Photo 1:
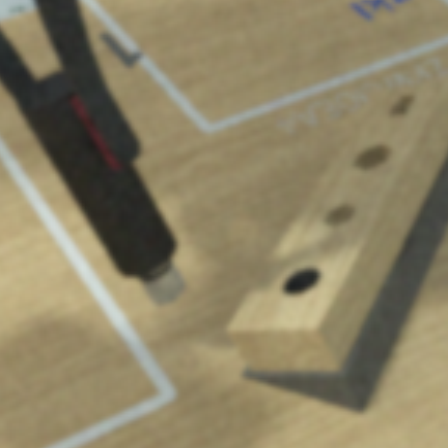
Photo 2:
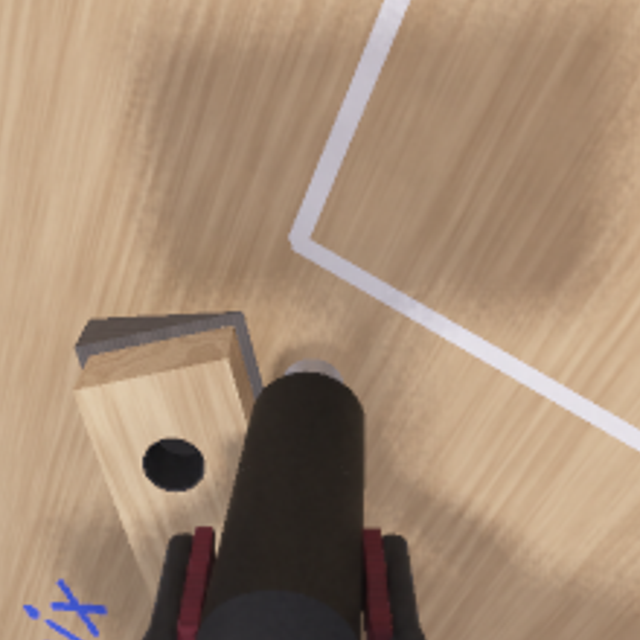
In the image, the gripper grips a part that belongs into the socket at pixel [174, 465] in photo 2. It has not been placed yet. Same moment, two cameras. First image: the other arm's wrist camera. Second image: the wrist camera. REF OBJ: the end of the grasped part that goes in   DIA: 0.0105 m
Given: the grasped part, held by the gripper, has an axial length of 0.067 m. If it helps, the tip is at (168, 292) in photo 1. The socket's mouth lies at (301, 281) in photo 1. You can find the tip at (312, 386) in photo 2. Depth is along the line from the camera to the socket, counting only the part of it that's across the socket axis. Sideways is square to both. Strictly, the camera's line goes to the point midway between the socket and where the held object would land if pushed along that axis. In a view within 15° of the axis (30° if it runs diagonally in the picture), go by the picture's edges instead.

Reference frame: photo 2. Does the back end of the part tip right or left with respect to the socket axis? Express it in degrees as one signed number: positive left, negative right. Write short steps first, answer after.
Tip at (312, 386)
50 mm back along its center line: (289, 564)
If it were straight, that would be at (313, 565)
The difference has a component of 23.9 px left
At about 8.27 px/mm, that's 23.9 / 8.27 = 2.9 mm
Its back end leans asin(2.9 / 50) = 3° that way, so its tip points right
Final answer: 3

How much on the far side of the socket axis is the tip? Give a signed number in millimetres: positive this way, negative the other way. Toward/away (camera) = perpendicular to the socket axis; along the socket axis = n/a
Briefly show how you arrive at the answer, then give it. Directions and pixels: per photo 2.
Photo 2: tip at (312, 386), socket at (174, 465)
Photo 1: tip at (168, 292), socket at (301, 281)
Let g be the gap along the axis, d the offset away from photo 2's camera, and s the offset to the right in photo 2
s ≈ 22.2 mm
In photo 2 it looks -18.0 mm out along the axis: 0.52 g + 0.85 d - 0.1 s = -18.0
In photo 1 it looks 14.1 mm out along the axis: 0.84 g + 0.26 d + 0.48 s = 14.1
Solving: g = 12.1 mm, d = -26.0 mm
Final answer: -26.0
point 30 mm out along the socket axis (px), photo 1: (256, 195)
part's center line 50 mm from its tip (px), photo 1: (82, 144)
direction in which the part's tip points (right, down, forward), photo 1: [0.32, 0.75, 0.59]
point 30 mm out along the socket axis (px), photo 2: (150, 560)
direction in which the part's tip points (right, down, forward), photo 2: [0.05, -0.46, 0.89]
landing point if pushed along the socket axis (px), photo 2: (312, 356)
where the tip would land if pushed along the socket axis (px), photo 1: (188, 323)
